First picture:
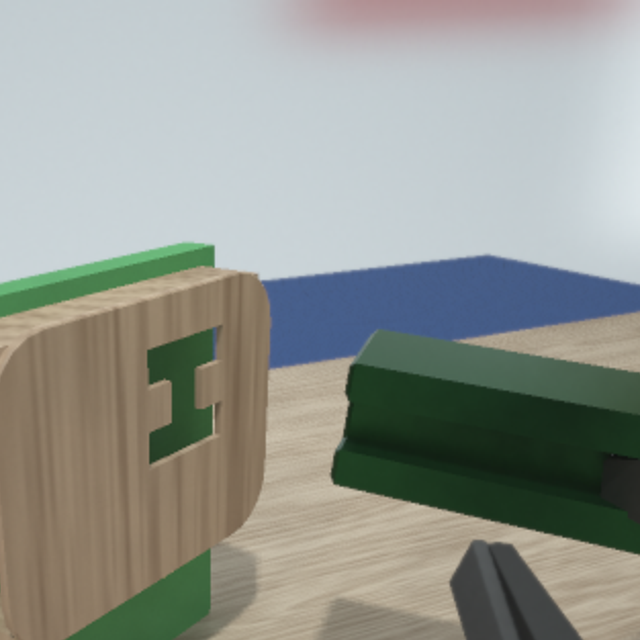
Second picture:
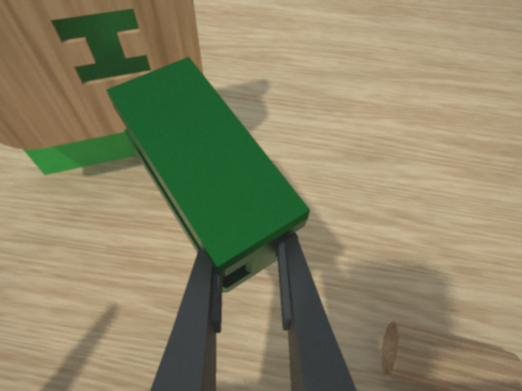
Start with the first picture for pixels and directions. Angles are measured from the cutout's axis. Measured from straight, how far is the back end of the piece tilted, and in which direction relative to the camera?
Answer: 17.8°, away from the camera

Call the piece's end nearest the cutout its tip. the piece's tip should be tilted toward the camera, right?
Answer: no

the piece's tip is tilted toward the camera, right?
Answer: yes

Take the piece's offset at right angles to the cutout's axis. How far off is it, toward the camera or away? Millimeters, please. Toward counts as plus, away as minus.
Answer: -12.0 mm

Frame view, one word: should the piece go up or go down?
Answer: down

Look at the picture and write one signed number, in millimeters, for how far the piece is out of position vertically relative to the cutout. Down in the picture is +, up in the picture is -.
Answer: -5.9 mm
